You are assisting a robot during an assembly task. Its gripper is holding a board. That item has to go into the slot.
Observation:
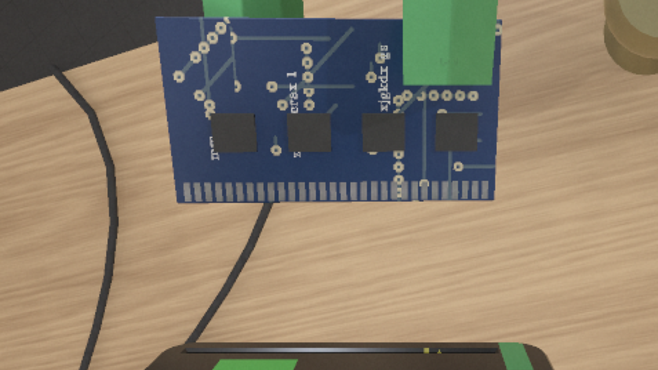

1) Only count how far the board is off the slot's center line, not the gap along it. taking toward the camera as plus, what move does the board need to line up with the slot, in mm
+6 mm
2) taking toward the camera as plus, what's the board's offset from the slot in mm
-6 mm
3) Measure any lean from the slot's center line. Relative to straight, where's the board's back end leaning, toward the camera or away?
It's leaning toward the camera.
